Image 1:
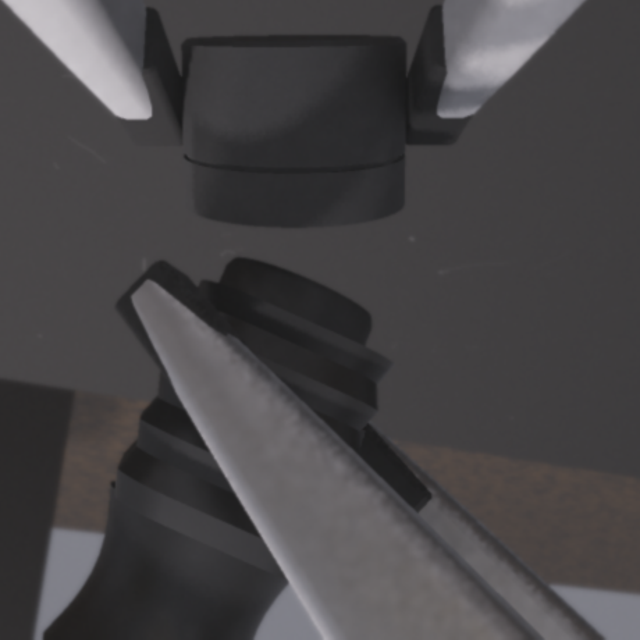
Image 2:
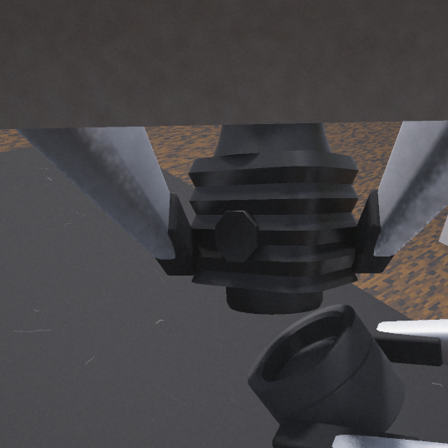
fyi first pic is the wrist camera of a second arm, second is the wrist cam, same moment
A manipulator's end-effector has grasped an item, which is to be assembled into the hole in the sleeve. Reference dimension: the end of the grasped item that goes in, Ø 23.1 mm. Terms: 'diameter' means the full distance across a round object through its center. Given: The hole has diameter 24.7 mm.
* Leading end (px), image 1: (301, 288)
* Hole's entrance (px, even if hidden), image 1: (294, 201)
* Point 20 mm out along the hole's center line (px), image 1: (294, 331)
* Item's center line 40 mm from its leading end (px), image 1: (188, 565)
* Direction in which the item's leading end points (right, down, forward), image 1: [0.39, -0.87, 0.29]
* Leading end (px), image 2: (274, 304)
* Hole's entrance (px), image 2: (299, 344)
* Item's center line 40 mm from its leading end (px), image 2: (272, 134)
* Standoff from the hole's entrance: 13 mm
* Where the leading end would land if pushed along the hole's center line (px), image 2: (304, 345)
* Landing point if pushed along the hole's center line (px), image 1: (301, 204)

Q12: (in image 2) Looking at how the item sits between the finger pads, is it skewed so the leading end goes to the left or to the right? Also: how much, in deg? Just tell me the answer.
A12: 0°

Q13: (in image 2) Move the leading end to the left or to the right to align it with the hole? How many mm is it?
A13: Left, 1 mm

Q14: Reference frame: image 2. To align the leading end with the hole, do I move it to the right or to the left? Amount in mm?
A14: Left, 1 mm

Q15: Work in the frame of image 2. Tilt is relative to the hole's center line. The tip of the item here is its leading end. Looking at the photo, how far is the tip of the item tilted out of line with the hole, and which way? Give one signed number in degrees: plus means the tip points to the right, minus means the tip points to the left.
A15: -35°

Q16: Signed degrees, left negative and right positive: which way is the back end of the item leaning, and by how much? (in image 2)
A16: +35°

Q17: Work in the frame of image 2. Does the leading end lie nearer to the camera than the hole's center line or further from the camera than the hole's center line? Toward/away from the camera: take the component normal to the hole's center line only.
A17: Nearer

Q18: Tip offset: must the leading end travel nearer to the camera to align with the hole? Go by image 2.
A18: No

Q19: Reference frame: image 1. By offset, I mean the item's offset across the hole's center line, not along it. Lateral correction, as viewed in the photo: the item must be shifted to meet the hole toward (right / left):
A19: Left

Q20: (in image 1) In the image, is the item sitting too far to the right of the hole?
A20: Yes

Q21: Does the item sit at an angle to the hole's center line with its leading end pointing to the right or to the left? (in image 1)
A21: Right

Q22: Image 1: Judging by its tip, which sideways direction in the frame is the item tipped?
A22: Right
